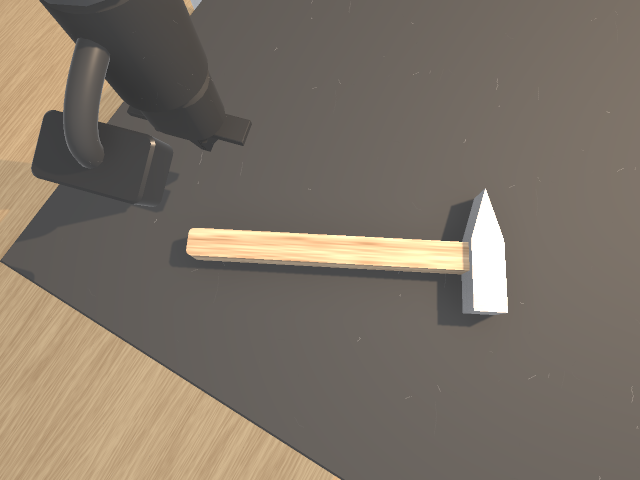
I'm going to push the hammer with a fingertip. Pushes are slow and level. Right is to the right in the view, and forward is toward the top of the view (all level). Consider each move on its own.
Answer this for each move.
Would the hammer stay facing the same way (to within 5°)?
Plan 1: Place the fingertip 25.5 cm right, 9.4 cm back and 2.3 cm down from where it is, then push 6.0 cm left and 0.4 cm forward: Yes
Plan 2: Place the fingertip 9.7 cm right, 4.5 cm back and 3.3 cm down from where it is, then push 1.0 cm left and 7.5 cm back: No
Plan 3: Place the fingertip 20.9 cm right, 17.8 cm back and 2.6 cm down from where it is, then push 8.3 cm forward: Yes
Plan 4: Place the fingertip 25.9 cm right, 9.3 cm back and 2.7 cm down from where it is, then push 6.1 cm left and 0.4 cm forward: Yes
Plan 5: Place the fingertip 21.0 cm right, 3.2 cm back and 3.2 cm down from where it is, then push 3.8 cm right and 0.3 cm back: No
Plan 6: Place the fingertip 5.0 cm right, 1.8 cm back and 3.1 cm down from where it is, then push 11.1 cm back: No
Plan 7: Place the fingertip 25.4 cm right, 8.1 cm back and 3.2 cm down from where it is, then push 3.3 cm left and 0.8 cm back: Yes
